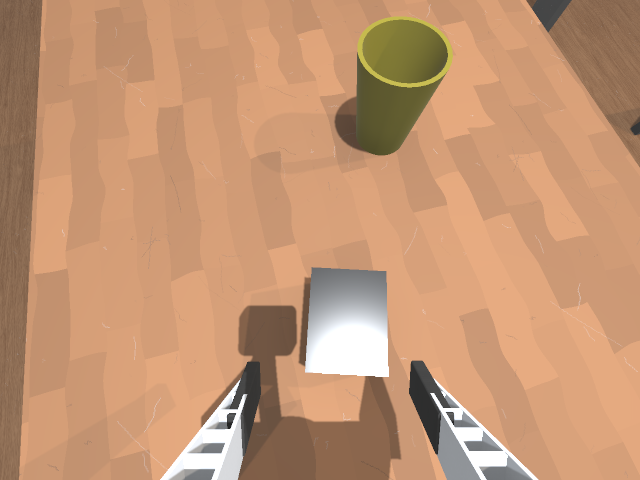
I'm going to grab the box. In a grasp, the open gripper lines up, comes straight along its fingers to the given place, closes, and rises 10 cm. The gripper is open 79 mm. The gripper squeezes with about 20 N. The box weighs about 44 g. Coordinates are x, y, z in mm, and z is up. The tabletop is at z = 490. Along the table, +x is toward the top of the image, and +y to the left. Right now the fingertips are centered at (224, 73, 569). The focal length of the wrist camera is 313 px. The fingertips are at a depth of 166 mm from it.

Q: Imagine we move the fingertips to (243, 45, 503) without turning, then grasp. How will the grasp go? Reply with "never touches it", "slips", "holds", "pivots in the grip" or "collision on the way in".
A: collision on the way in

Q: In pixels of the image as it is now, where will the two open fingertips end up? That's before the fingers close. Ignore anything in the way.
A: (314, 342) and (418, 342)

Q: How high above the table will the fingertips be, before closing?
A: 13 mm

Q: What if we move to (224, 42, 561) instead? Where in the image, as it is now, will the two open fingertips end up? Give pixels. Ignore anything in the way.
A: (318, 376) and (460, 375)

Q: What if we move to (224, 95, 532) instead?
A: (236, 373) and (359, 372)

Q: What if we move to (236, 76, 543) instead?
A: (264, 353) and (391, 352)

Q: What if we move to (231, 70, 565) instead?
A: (268, 363) and (412, 362)
